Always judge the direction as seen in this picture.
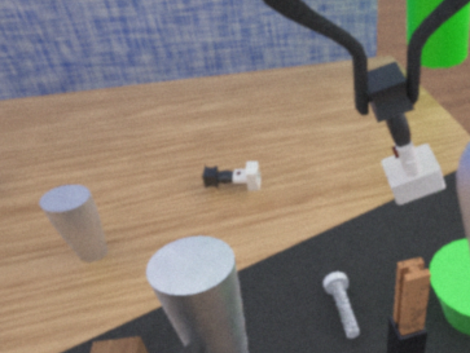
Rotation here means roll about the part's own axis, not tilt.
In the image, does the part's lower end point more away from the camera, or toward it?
Away
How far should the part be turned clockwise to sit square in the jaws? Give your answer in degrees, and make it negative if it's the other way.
-9
